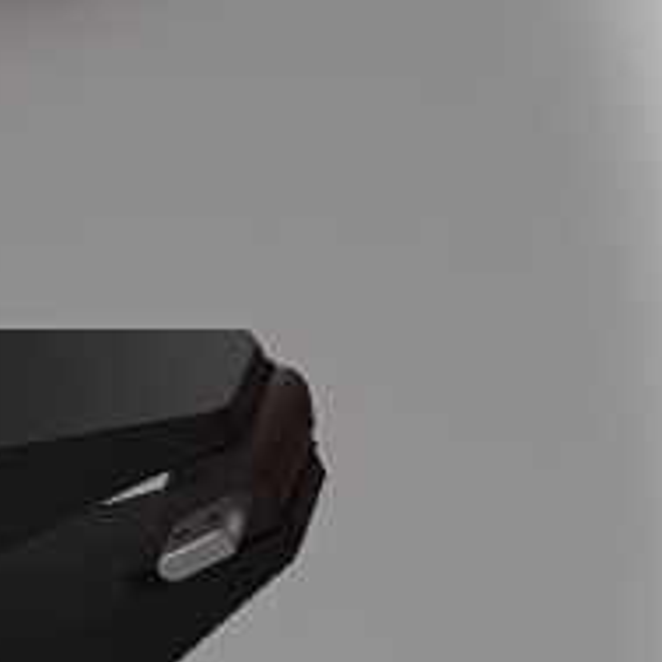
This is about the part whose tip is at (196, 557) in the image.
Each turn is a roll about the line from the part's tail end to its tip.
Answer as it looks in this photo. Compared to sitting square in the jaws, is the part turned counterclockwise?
Yes
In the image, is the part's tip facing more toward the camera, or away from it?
Toward
